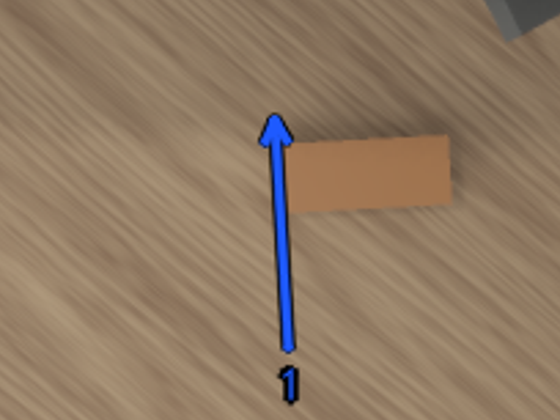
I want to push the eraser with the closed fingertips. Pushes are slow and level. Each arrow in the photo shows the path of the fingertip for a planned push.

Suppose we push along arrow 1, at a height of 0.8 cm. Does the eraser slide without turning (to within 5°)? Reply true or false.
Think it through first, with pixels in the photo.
The push goes from [288, 347] to [274, 119].
In the photo, it goes mostly up.
The center of mass is at [360, 174].
The push's line passes left of the center of mass.
Pushing up, left of the center of mass, turns it clockwise.
Answer: false
